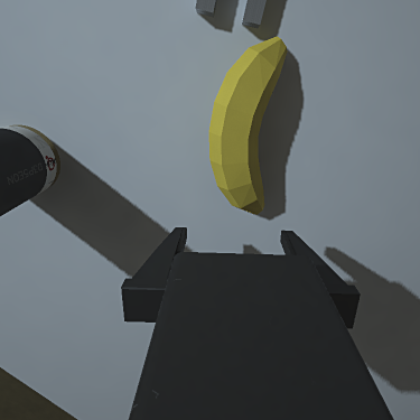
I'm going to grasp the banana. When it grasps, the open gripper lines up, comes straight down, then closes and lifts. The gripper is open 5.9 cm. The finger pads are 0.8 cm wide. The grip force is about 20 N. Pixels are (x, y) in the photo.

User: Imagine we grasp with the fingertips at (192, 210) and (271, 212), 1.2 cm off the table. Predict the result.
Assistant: It slips out of the fingers as they lift.
